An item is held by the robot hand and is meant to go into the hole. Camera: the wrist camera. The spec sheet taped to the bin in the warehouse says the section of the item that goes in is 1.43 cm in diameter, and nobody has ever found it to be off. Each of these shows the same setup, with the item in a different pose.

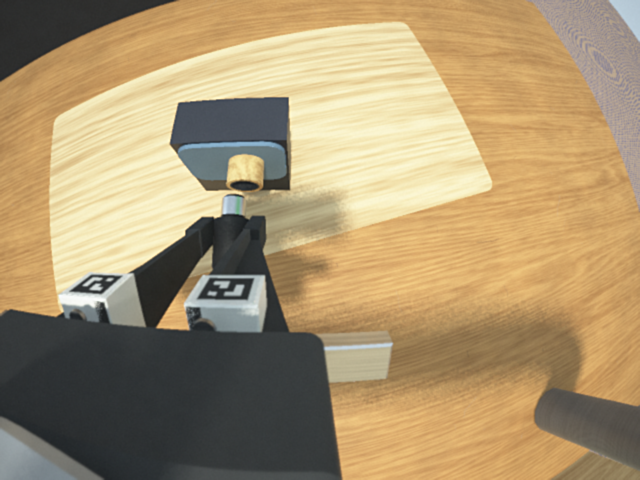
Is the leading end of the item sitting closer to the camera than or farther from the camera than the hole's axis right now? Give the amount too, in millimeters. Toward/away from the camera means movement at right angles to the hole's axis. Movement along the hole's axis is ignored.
closer, 1 mm
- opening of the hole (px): (244, 186)
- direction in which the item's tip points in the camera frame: [0.01, -0.99, 0.16]

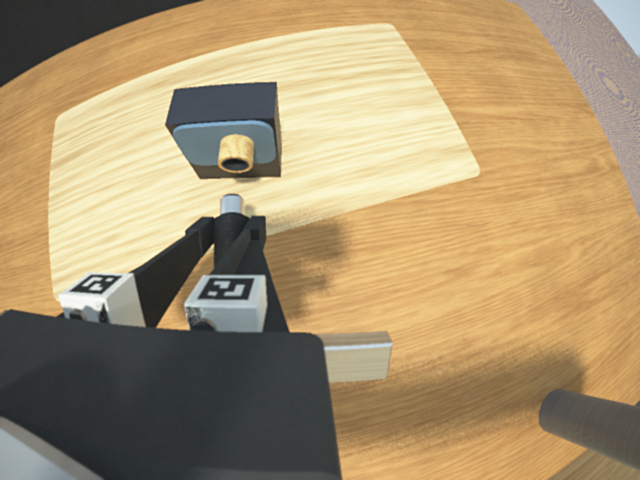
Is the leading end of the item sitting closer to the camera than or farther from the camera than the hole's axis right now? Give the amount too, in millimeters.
closer, 3 mm
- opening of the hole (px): (235, 164)
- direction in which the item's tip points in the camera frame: [-0.09, -0.97, 0.24]

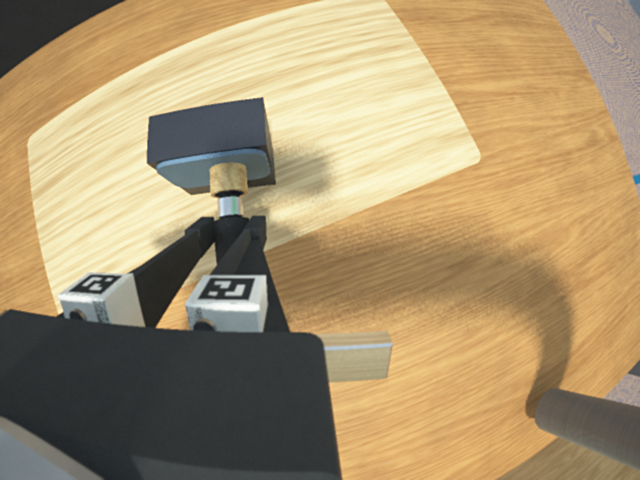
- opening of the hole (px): (229, 194)
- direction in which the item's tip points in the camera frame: [-0.12, -0.99, 0.08]

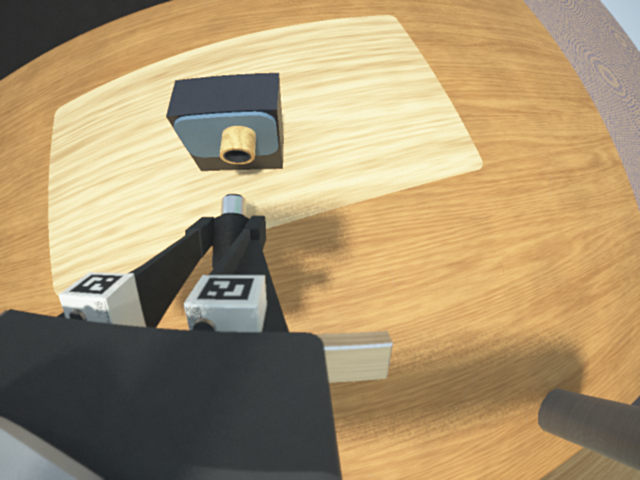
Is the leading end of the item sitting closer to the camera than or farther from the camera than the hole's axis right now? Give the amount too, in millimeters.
0 mm
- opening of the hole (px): (237, 156)
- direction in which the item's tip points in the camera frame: [-0.02, -0.98, 0.22]

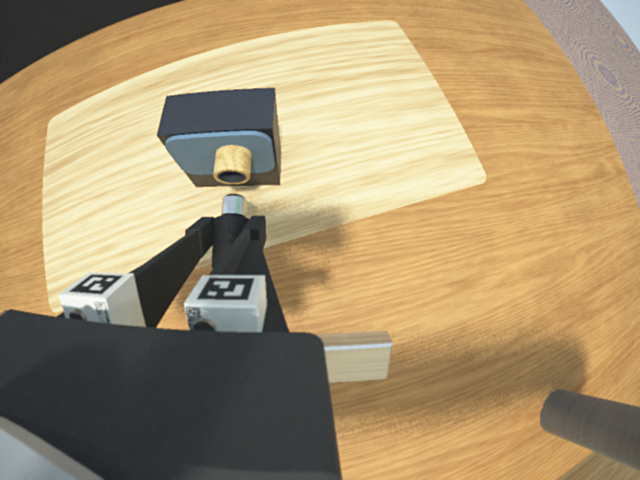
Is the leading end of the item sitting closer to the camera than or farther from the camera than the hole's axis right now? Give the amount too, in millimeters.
farther, 2 mm
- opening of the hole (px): (231, 177)
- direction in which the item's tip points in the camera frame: [0.00, -0.98, 0.20]

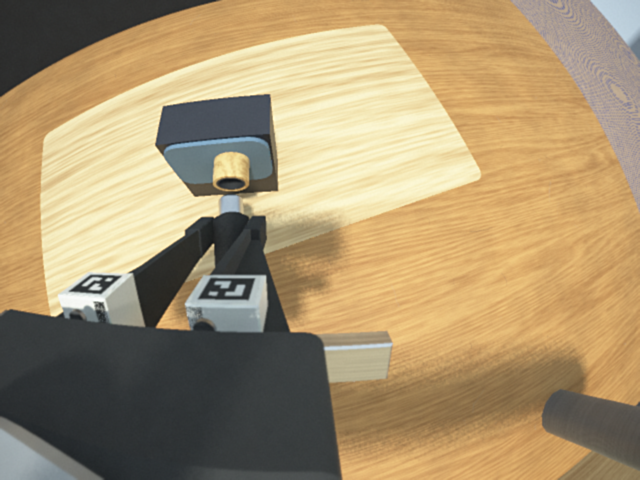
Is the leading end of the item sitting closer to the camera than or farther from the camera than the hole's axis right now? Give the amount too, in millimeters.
farther, 2 mm
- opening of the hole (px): (230, 183)
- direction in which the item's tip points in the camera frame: [-0.14, -0.95, 0.28]
